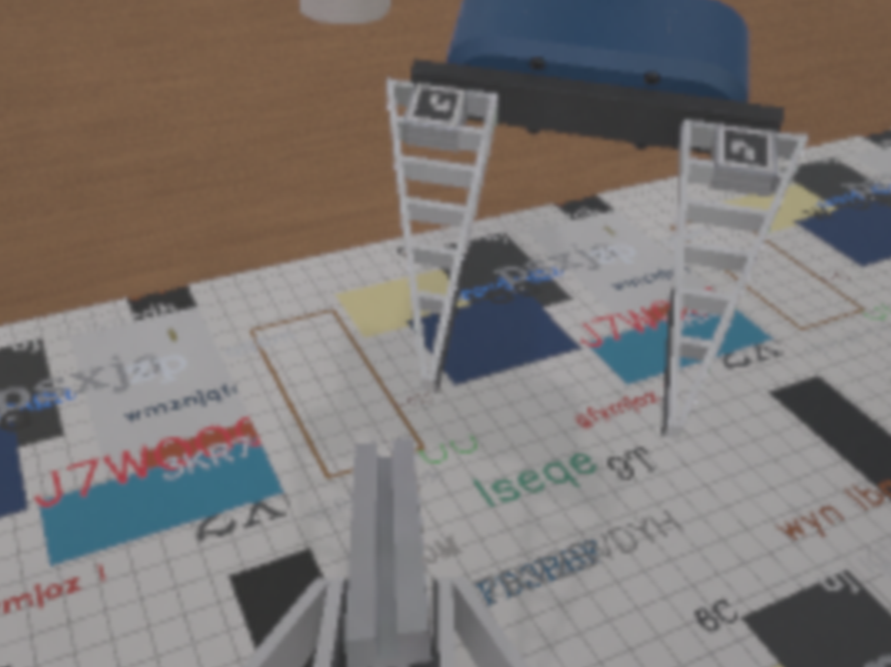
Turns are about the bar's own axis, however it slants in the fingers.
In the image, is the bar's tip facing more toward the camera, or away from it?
away
